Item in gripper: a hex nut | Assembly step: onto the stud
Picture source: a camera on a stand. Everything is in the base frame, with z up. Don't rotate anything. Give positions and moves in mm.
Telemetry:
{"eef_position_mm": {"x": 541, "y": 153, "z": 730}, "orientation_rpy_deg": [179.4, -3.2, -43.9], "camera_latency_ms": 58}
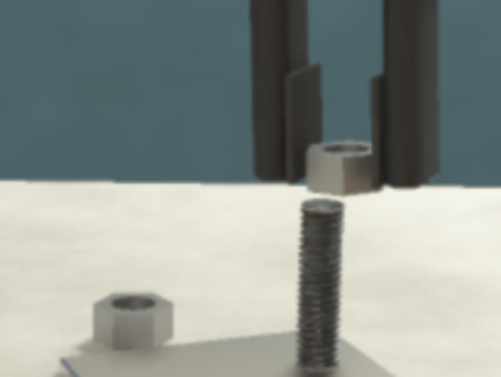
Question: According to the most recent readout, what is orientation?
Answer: [179.4, -3.2, -43.9]
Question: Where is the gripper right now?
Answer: {"x": 541, "y": 153, "z": 730}
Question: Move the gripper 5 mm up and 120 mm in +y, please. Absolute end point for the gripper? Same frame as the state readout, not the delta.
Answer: {"x": 541, "y": 273, "z": 735}
